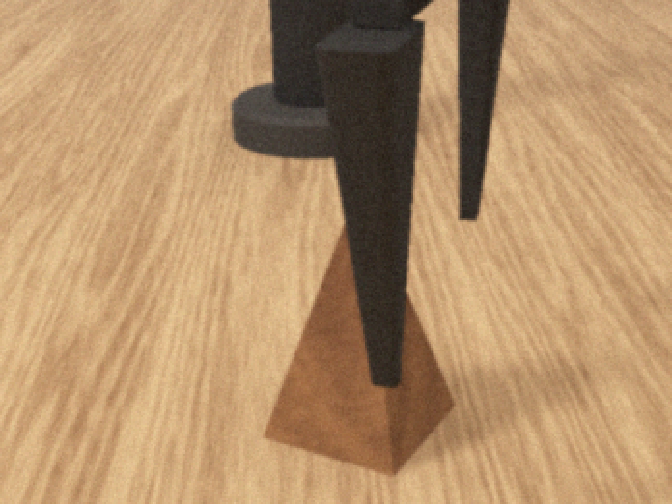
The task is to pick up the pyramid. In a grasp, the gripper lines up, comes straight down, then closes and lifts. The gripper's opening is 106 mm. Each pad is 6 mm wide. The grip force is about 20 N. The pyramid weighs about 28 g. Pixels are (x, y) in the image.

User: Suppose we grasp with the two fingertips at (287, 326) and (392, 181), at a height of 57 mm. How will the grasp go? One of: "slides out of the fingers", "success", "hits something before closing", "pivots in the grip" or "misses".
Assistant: success
